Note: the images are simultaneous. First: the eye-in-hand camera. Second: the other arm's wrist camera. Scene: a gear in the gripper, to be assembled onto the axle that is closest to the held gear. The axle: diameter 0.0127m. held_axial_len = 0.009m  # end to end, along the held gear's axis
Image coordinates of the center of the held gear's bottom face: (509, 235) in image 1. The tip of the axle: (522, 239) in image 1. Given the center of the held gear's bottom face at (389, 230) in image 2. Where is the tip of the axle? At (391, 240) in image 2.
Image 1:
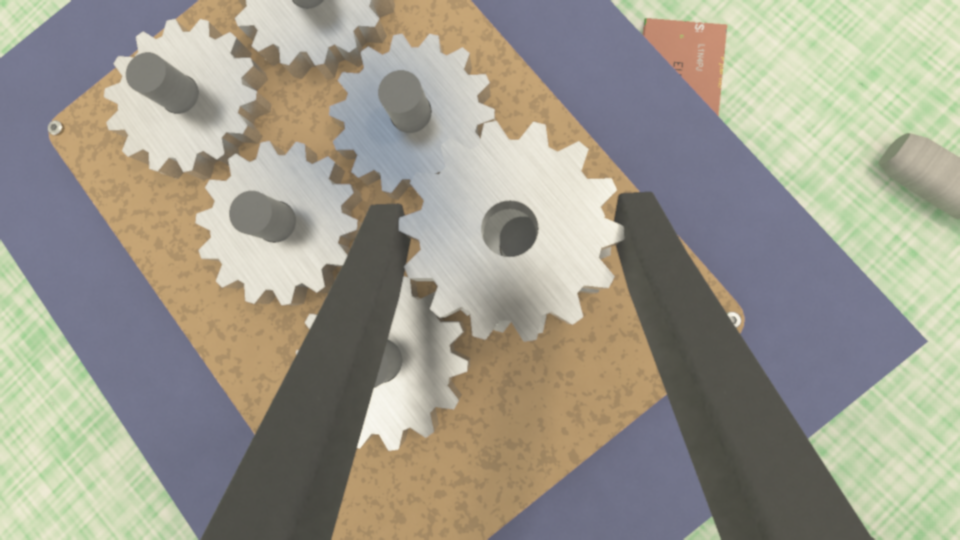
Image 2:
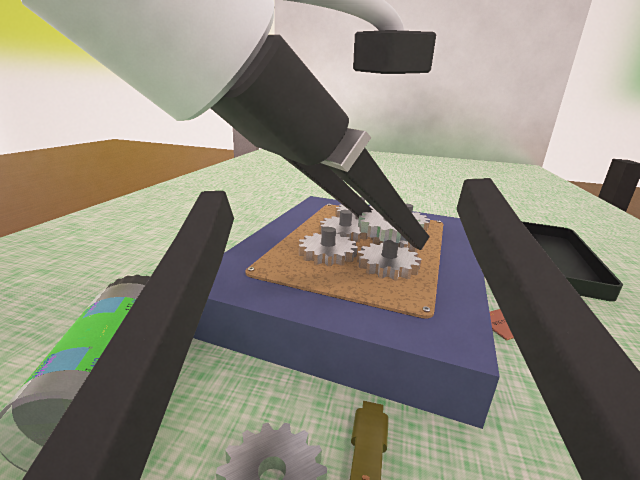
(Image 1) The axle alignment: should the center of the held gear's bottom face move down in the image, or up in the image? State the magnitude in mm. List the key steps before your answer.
Bottom at (509, 235), axle at (522, 239)
Gap along the axis ≈ 7.9 mm
Pushed straight on, it lands at (509, 240)
Its miss has a component of 0.5 px down in the image
Scale that way ≈ 3.65 px/mm
Offset = 0.5 / 3.65 = 0.1 mm
So: up, 0.1 mm
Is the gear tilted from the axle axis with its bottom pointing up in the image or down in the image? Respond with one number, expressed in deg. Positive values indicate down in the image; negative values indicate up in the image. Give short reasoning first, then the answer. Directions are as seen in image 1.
Bottom at (509, 235)
10 mm back along its center line: (509, 227)
If it were straight, that would be at (509, 228)
The difference has a component of 0.3 px up in the image
At about 4.25 px/mm, that's 0.3 / 4.25 = 0.1 mm
Its rear end leans asin(0.1 / 10) = 1° that way, so its bottom points down in the image
So: 1
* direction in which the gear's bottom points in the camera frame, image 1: [0.06, 0.10, 0.99]
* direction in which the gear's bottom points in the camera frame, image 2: [-0.06, 0.92, 0.39]
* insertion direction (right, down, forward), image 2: [-0.05, 0.92, 0.39]
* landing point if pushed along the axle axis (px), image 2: (388, 238)
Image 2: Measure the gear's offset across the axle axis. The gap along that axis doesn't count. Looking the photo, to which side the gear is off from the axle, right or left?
Left
